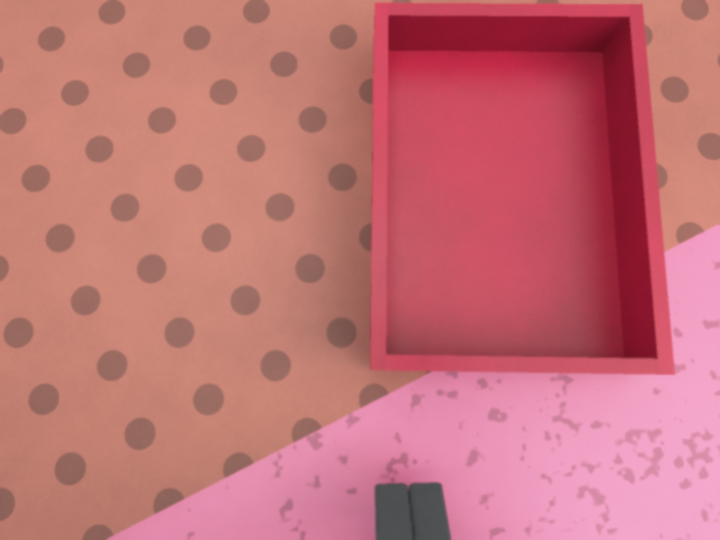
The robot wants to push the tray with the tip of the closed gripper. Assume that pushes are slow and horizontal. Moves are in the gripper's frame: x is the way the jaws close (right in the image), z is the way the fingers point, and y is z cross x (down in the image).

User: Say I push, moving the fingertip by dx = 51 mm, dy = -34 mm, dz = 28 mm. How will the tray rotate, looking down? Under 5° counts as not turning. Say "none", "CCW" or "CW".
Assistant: CCW

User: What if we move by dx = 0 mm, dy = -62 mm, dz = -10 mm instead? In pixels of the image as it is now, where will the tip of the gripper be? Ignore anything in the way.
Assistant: [418, 340]
